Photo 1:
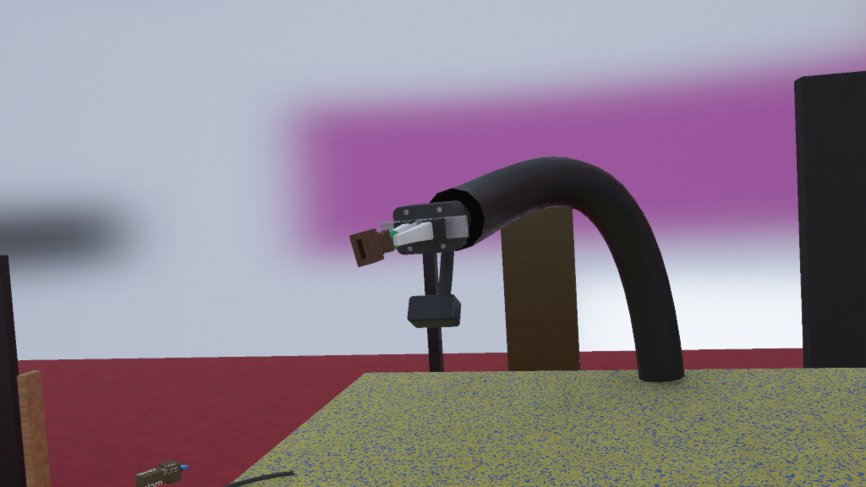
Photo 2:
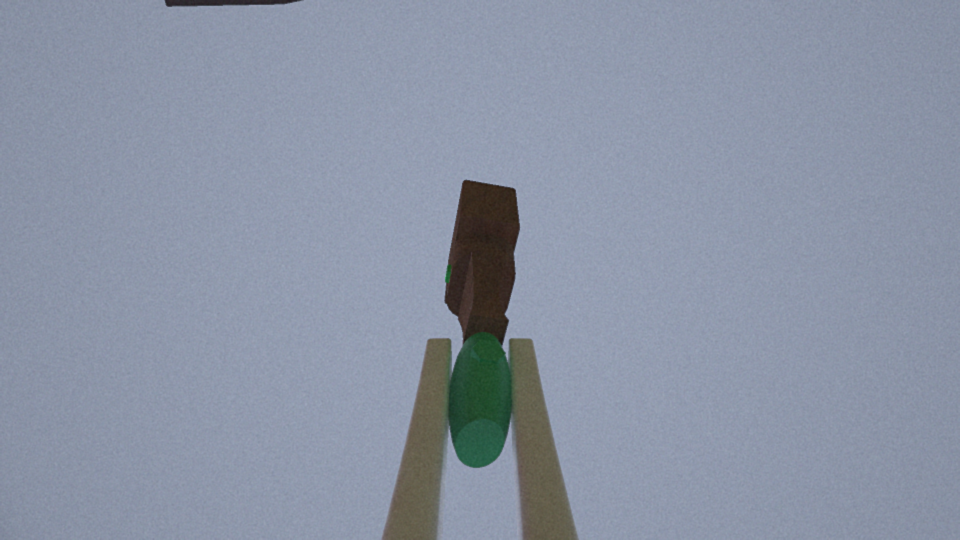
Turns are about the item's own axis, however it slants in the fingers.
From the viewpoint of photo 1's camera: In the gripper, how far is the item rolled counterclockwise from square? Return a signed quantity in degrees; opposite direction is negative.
11
